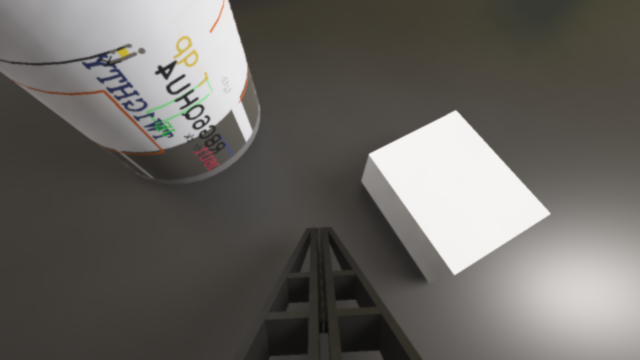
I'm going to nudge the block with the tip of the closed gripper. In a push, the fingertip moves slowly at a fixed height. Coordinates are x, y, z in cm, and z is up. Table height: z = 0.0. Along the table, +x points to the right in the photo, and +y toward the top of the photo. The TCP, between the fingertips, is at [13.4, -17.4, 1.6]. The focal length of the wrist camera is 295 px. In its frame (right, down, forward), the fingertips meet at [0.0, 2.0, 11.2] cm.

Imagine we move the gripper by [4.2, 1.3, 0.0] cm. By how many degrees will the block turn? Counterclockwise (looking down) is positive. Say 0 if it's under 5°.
0

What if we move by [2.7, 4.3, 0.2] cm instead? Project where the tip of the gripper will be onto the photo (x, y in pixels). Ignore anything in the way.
[382, 132]
